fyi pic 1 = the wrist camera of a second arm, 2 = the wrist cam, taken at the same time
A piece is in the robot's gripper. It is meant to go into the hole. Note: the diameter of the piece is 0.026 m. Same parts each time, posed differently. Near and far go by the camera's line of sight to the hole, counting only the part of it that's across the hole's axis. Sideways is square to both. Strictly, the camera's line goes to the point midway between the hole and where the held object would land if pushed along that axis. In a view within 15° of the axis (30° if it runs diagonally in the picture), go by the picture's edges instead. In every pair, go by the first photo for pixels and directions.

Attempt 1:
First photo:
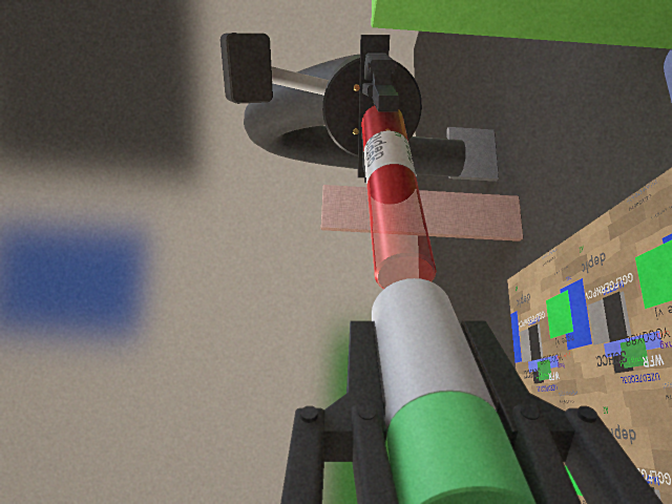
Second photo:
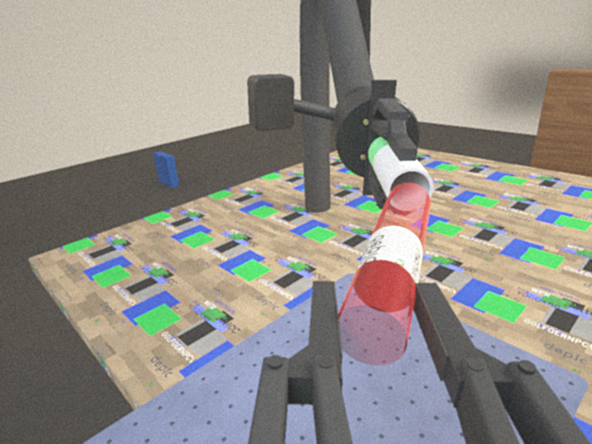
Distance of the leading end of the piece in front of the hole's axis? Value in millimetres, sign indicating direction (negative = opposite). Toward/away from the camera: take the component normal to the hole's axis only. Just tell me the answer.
5.1
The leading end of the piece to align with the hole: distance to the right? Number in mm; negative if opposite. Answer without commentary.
-1.8
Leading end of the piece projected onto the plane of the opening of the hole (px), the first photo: [412, 301]

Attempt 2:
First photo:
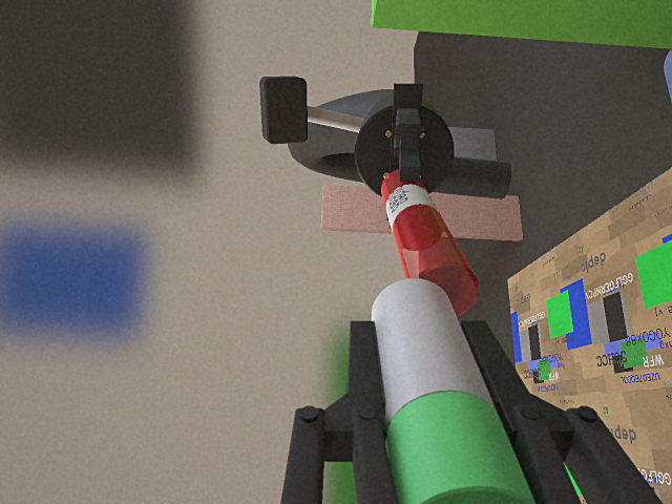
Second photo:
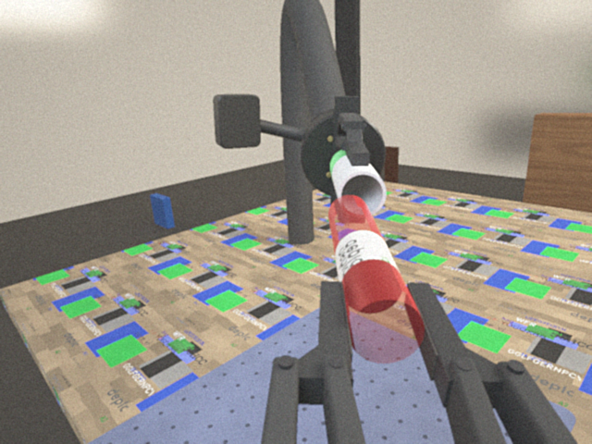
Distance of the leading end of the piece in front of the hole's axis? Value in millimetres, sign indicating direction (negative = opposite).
3.3
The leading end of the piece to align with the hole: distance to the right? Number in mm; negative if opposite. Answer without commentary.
-14.7
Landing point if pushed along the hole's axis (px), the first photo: [446, 295]
